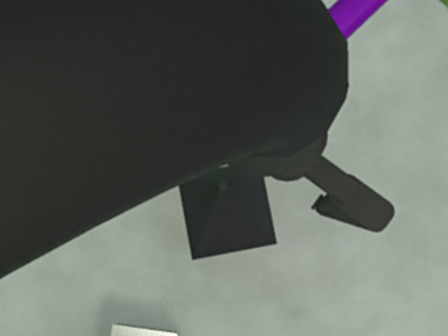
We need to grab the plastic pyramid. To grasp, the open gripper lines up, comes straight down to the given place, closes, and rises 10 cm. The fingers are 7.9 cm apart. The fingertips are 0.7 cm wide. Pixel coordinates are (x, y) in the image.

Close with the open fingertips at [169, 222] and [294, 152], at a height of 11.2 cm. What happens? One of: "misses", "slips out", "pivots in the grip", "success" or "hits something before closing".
success
